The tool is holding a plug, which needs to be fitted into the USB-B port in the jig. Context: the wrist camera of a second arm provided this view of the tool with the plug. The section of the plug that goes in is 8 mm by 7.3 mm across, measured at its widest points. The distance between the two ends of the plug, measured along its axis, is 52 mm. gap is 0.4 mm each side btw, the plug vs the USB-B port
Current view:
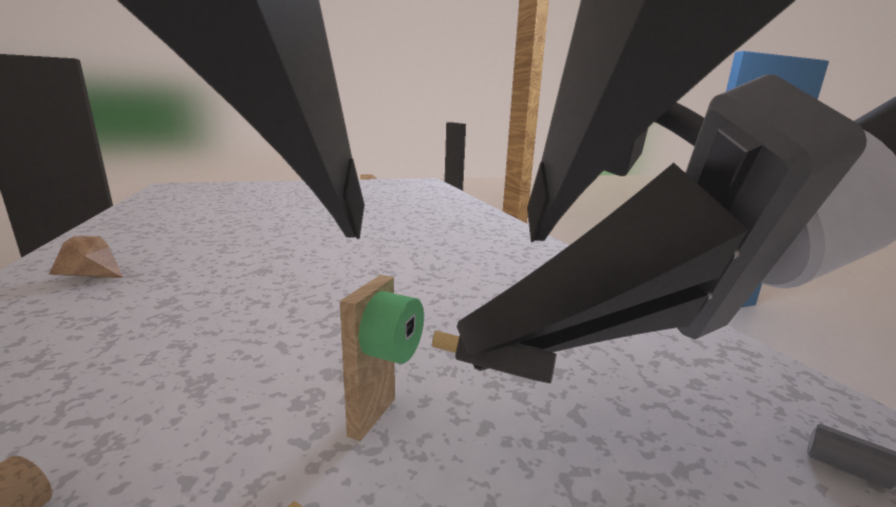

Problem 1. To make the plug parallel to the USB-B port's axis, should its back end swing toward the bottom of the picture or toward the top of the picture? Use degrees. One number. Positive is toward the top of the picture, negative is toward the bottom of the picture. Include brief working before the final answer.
Tip at (435, 338)
50 mm back along its center line: (547, 366)
If it were straight, that would be at (548, 366)
The difference has a component of 1.0 px toward the bottom of the picture
At about 2.51 px/mm, that's 1.0 / 2.51 = 0.4 mm
Its back end leans asin(0.4 / 50) = 0° that way
So: 0
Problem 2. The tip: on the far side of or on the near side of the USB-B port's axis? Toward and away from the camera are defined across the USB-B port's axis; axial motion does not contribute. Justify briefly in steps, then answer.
Tip at (435, 338), USB-B port at (410, 327)
Gap along the axis ≈ 15.7 mm
Pushed straight in, it lands at (404, 331)
Its miss has a component of 4.7 px to the near side
Scale that way ≈ 0.85 px/mm
Offset = 4.7 / 0.85 = 5.5 mm
So: Near side
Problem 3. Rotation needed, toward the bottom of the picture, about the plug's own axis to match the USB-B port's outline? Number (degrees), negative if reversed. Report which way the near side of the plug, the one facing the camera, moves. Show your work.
Across its tip, its midline runs from (433, 347) to (437, 330)
Matched to the USB-B port, that would run from (435, 346) to (435, 331)
So it's rolled about 31° toward the top of the picture
So: 31
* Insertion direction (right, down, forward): [-0.93, -0.15, 0.34]
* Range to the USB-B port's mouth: 20.3 cm
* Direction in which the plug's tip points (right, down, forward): [-0.93, -0.16, 0.35]
